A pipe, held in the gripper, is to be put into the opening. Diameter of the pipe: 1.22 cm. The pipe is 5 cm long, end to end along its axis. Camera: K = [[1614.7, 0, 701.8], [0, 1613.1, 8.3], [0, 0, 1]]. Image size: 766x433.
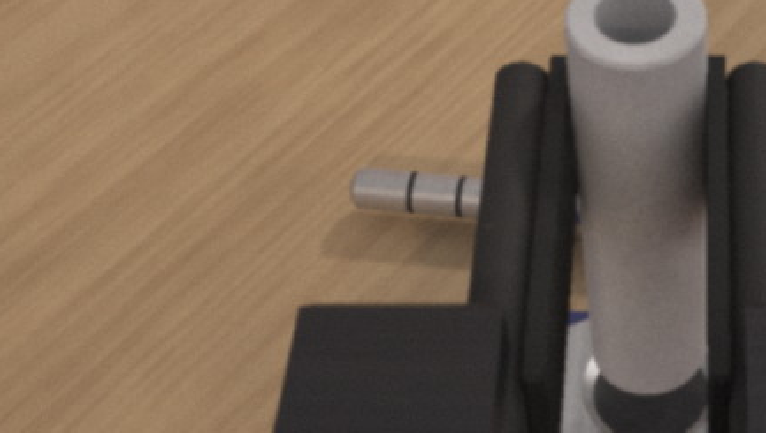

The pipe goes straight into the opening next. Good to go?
Yes. It's lined up and straight, so guide it straight in.
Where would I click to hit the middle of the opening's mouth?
[650, 386]
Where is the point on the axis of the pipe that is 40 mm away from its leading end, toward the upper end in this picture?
[638, 93]
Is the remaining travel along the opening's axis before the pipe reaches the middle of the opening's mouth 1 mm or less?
no
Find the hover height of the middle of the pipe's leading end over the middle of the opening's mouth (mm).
8.1 mm
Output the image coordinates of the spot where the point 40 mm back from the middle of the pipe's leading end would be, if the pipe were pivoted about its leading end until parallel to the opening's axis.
[638, 93]
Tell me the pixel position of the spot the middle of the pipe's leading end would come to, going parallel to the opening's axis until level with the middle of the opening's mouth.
[650, 386]
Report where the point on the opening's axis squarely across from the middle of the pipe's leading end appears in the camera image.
[648, 345]
